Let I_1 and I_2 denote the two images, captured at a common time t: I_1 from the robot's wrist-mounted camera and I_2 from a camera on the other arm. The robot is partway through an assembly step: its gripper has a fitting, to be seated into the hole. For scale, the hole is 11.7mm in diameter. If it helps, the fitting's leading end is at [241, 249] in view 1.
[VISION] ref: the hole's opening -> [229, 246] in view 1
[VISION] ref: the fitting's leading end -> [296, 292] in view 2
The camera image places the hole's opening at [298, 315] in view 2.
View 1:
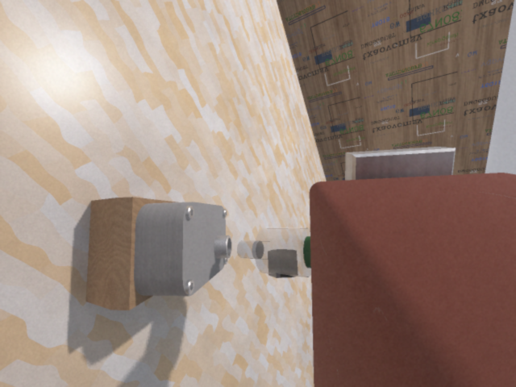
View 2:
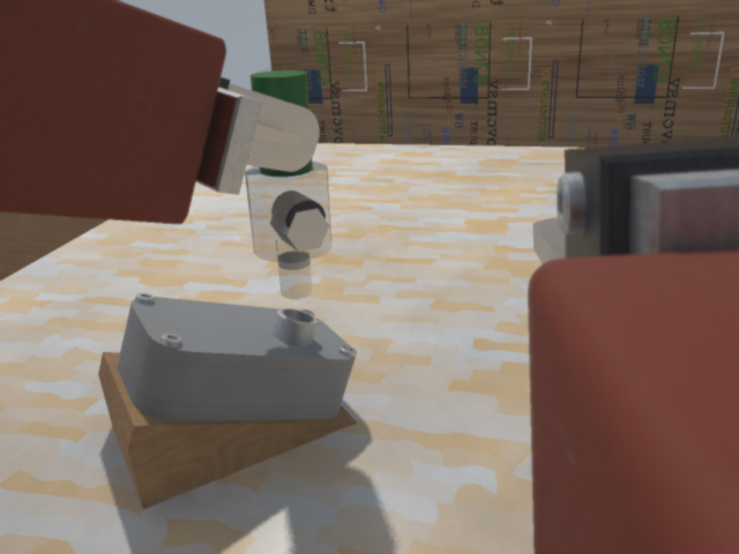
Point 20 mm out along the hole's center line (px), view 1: [259, 246]
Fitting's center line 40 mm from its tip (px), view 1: [301, 251]
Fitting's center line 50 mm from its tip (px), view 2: [284, 150]
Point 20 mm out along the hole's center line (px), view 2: [313, 263]
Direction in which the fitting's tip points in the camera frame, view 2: [0.03, 0.91, 0.41]
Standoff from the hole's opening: 0.009 m
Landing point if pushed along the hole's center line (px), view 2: [290, 316]
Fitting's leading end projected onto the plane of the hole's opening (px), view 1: [228, 249]

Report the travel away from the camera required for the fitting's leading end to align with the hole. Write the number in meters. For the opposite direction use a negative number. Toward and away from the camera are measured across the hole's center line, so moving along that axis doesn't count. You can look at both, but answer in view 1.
0.004

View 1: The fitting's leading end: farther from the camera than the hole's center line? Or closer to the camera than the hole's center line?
Closer

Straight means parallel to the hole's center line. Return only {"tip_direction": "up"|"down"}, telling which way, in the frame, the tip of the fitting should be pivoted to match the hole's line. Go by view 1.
{"tip_direction": "down"}

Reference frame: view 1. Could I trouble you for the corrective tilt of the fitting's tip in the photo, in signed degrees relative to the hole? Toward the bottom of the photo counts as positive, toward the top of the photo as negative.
+2°

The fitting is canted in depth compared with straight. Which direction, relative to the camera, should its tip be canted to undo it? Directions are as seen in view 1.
Toward the camera

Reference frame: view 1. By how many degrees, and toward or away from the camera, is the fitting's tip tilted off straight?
21 degrees, away from the camera.
